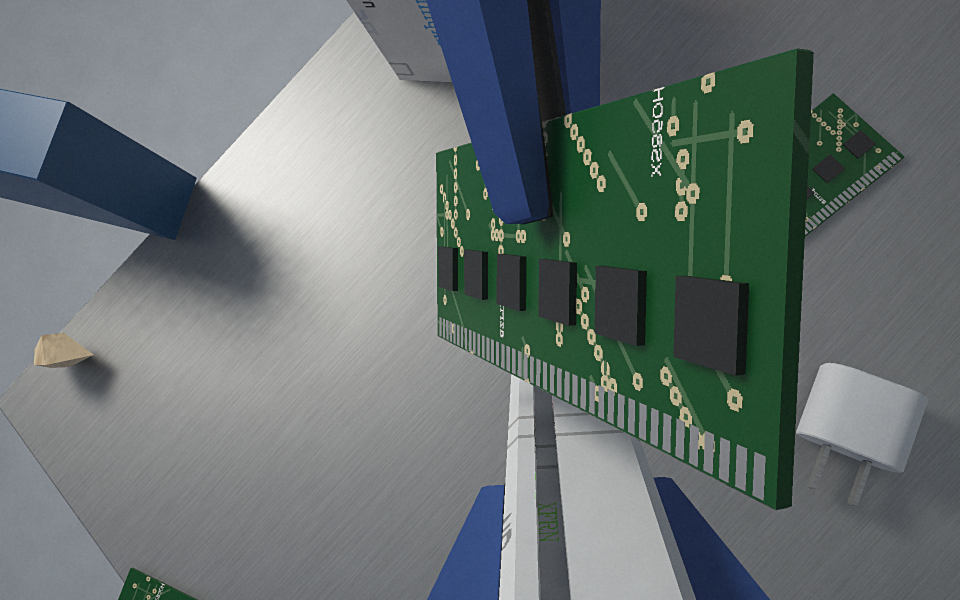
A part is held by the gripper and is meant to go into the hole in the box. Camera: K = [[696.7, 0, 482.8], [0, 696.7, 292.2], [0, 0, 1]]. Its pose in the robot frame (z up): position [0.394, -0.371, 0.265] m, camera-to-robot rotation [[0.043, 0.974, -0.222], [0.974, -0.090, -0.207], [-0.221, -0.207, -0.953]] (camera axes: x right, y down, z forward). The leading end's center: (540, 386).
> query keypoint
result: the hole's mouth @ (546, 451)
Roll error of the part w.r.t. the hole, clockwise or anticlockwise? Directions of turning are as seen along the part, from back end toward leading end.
Anticlockwise

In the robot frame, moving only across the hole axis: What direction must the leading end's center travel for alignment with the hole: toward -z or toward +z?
-z

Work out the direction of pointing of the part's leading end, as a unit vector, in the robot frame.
[0.95, -0.11, -0.31]

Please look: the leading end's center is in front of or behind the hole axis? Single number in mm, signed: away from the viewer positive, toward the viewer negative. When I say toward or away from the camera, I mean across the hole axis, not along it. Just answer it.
-16

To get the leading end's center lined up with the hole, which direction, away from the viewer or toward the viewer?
Away

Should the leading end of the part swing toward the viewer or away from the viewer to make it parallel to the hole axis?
Away

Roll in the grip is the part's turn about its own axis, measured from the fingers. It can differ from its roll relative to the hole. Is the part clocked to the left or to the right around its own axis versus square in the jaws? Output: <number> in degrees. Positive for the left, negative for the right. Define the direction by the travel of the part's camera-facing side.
24

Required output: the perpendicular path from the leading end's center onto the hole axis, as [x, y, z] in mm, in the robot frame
[-7.4, -1.9, -14.5]

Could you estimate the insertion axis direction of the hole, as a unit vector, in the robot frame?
[0.89, -0.05, -0.45]

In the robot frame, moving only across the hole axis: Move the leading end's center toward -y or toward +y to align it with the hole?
-y

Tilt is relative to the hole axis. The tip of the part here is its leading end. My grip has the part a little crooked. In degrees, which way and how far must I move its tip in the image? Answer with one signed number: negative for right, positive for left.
-5°

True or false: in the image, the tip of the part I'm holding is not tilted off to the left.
False
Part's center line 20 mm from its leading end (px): (541, 237)
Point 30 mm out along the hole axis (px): (533, 273)
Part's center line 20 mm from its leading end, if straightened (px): (529, 240)
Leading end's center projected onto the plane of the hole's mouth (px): (548, 506)
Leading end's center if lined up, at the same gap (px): (538, 347)
